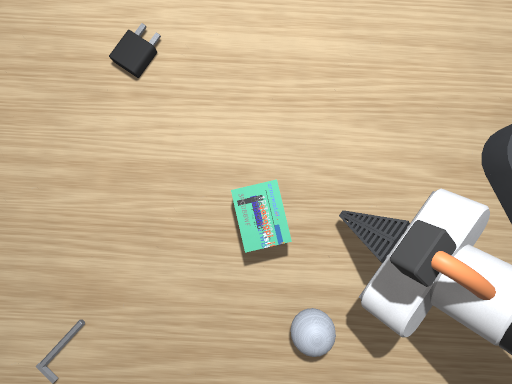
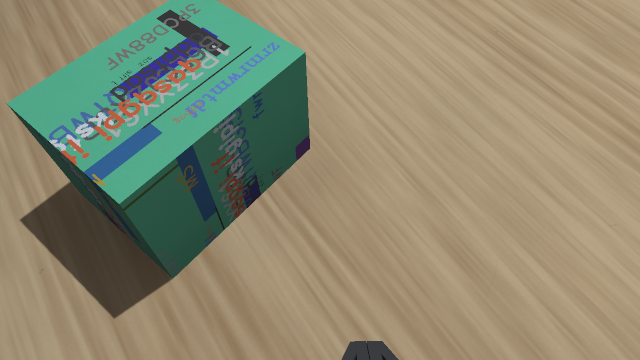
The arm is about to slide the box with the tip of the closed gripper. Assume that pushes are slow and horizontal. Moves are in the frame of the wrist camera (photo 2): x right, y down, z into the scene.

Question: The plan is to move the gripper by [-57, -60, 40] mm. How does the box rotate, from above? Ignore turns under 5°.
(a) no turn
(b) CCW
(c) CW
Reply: a
